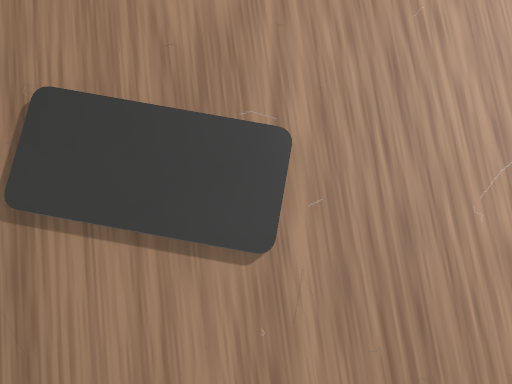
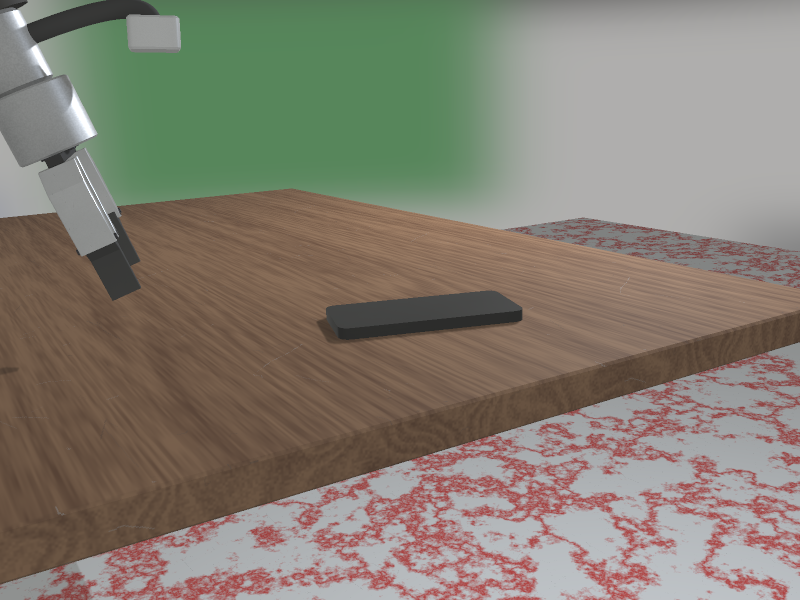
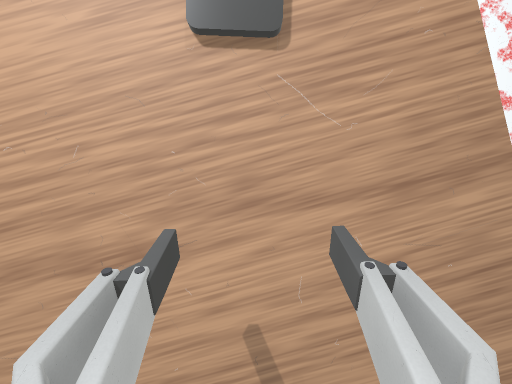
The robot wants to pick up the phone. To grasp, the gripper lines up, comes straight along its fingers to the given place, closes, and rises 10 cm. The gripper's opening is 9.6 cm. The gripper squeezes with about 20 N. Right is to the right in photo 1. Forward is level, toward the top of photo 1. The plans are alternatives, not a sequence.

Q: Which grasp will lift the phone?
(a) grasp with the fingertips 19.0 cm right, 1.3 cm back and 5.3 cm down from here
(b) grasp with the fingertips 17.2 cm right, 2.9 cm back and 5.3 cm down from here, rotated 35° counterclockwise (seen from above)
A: (a)

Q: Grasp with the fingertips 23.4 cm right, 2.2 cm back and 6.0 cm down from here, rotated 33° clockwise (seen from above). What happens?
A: A finger hits the phone on the way in.

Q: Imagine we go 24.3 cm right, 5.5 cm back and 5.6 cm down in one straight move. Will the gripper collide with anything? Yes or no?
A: Yes
